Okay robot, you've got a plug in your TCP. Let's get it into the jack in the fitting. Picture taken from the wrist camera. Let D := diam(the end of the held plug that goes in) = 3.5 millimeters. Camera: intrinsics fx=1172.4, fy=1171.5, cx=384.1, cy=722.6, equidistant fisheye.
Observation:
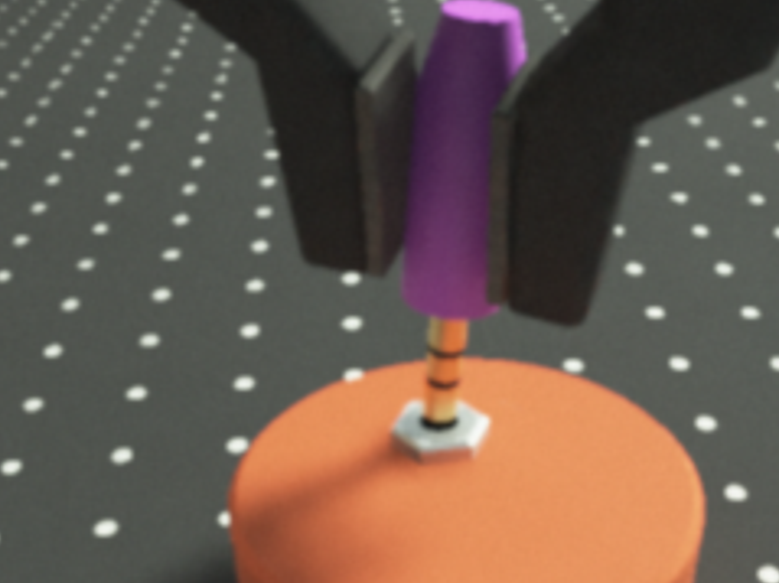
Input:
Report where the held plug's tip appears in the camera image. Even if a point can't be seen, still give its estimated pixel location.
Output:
(438, 414)

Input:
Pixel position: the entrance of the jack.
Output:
(438, 421)

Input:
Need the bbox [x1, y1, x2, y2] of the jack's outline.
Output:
[418, 410, 459, 432]

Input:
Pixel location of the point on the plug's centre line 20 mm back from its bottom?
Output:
(457, 238)

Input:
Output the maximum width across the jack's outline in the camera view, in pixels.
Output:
41

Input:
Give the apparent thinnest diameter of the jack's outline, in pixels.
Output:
22

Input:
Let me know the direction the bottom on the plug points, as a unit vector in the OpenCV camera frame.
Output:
[-0.06, 0.64, 0.77]

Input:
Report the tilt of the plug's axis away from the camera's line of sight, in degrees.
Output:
55

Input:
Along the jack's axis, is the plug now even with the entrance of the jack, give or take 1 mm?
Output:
Yes

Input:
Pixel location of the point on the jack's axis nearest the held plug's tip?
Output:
(438, 419)

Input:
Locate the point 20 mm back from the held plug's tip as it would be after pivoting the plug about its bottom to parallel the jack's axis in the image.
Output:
(434, 235)

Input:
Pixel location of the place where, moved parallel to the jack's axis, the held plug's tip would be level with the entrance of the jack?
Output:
(438, 417)

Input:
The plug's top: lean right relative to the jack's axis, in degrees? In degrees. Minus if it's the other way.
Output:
6

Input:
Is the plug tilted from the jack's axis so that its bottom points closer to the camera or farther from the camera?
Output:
Farther

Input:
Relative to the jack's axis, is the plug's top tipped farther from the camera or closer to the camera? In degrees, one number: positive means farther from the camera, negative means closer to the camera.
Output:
-2

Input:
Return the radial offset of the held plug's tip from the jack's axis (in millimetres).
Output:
0.8
